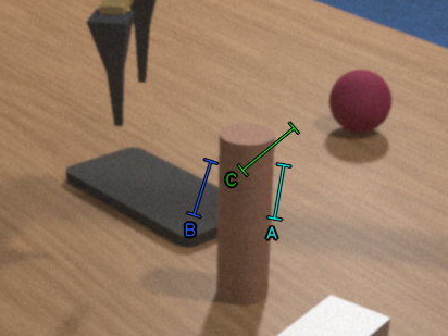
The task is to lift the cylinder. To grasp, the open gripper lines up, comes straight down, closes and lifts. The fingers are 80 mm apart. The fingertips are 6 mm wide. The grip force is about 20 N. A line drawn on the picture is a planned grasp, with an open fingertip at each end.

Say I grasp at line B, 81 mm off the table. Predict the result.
The fingers miss it, and close on air.
